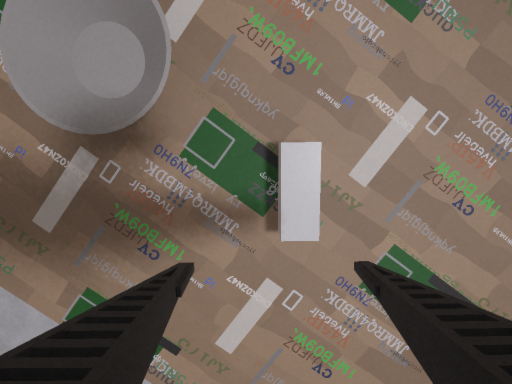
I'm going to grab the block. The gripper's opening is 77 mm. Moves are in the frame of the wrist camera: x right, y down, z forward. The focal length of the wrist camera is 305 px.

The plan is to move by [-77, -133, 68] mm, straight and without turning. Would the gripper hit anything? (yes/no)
no
